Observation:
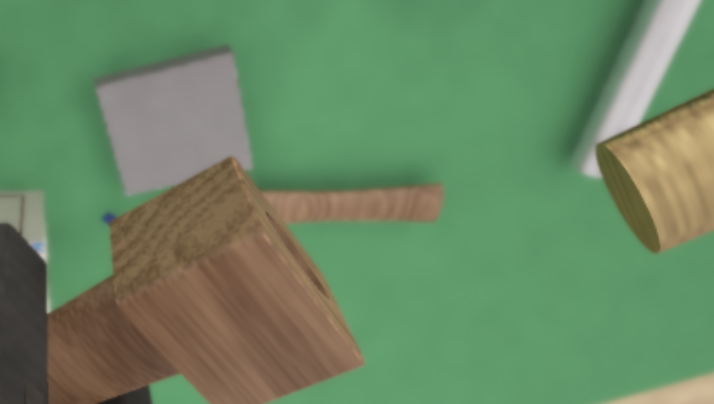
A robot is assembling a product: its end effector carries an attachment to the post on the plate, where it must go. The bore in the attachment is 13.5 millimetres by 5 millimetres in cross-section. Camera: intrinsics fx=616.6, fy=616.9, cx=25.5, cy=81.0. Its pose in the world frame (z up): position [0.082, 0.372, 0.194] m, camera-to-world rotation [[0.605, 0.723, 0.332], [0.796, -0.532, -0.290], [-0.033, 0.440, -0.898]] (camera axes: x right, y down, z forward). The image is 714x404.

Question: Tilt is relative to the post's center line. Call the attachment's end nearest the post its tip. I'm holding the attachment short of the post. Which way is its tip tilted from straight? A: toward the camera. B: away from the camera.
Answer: A
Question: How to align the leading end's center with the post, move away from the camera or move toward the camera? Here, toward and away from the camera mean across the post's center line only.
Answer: toward
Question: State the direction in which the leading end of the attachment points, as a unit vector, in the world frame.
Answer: [-0.02, 1.00, 0.04]
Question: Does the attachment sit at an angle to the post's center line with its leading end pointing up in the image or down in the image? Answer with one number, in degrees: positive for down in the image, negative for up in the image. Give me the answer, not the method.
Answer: +1
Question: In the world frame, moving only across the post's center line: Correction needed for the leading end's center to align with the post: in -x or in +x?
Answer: +x
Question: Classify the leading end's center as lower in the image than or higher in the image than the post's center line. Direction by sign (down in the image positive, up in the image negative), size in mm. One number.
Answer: -7.3
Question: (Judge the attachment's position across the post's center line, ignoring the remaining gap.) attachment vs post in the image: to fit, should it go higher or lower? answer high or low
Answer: low
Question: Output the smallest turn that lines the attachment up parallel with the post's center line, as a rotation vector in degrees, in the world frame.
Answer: [-2, 0, -1]
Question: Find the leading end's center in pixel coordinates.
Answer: [297, 255]
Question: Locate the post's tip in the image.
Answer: [627, 200]
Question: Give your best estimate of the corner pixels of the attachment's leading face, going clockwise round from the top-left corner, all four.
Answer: [231, 151], [322, 273], [369, 368], [264, 232]
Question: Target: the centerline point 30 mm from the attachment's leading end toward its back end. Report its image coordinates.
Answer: [67, 362]
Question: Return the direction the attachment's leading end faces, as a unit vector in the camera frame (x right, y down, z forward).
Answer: [0.78, -0.53, -0.33]
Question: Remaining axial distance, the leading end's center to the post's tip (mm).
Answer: 25.3 mm
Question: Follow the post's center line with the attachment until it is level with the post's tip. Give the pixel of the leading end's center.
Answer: [548, 133]
